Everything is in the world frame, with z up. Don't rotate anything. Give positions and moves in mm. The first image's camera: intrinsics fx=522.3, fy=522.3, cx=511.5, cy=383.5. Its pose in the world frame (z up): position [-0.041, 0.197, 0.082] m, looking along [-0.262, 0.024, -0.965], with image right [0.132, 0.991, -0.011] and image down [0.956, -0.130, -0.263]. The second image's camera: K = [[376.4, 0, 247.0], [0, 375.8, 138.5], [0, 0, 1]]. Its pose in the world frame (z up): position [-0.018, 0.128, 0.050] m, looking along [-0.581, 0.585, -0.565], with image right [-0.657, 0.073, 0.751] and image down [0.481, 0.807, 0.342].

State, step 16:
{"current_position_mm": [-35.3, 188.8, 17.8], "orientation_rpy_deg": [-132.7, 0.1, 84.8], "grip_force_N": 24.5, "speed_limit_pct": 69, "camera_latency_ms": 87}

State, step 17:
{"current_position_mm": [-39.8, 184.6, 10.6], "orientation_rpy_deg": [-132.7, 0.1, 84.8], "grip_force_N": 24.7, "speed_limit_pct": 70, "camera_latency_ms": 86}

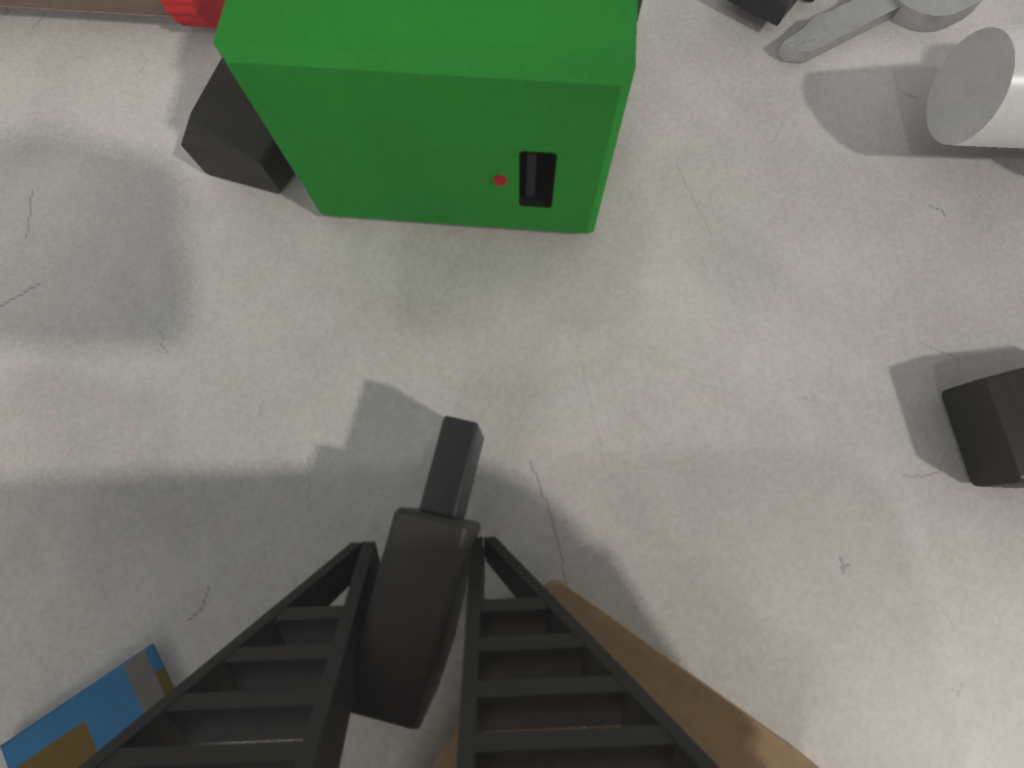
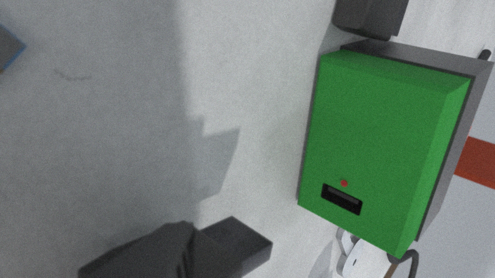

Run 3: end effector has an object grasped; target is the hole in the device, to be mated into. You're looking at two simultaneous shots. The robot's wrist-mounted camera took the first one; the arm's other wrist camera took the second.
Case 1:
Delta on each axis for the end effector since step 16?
[-4.5, -4.2, -7.2]

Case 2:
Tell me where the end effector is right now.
[-39.8, 184.6, 10.6]

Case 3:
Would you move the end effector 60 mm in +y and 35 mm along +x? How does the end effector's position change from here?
[35.0, 60.0, 0.0]
